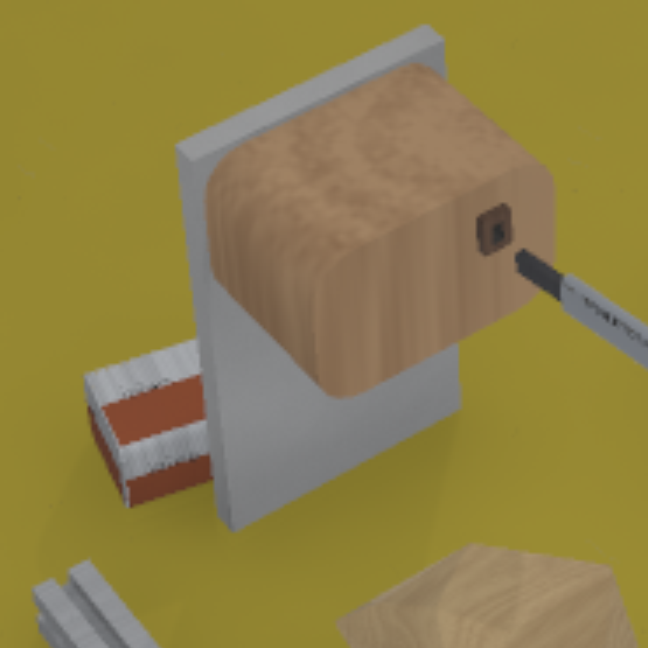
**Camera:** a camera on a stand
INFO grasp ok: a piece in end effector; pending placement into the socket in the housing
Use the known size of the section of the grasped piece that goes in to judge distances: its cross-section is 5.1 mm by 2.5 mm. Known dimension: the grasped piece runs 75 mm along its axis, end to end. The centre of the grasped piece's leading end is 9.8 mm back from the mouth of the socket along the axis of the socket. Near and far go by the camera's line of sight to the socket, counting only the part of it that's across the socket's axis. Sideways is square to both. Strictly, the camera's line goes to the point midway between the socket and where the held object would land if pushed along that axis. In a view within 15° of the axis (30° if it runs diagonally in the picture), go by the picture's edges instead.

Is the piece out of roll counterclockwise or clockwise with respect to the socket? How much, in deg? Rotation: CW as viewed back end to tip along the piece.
Unclear from this view: somewhere between 12 degrees clockwise and 46 degrees counterclockwise. A closer look or another angle would help.
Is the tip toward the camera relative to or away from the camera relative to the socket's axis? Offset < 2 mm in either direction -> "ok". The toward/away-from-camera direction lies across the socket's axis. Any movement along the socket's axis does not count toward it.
ok
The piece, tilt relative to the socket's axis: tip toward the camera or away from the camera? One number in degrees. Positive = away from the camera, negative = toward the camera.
-2
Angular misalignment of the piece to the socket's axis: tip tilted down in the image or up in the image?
down
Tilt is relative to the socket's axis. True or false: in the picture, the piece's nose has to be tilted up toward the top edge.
True
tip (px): (519, 259)
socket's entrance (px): (498, 233)
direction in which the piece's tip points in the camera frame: [-0.66, -0.41, 0.63]
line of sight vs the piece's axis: 57 degrees
